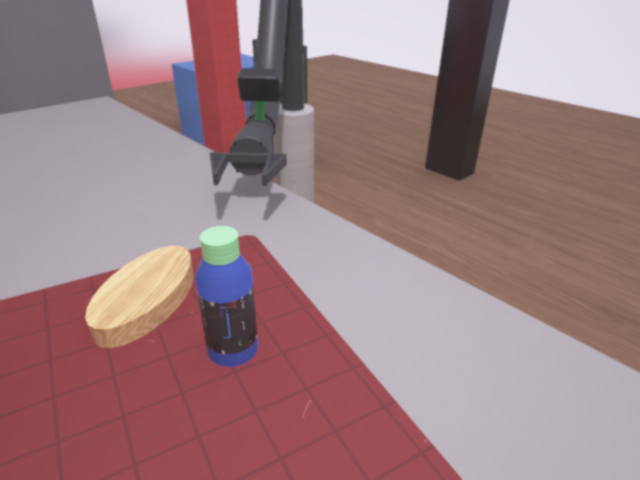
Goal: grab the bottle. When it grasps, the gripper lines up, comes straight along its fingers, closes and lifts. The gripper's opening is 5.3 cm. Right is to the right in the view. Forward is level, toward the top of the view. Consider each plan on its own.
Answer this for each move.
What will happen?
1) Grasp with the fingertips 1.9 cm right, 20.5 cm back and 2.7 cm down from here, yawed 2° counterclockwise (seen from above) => It's held firmly, and lifts cleanly.
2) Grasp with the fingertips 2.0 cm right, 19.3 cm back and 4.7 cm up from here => It slips out as the fingers close.
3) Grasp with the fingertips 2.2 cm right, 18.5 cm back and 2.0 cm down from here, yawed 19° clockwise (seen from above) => It slips out as the fingers close.
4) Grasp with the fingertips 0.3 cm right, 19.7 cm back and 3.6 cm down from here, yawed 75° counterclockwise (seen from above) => The body of the gripper hits the oval block on the way in.
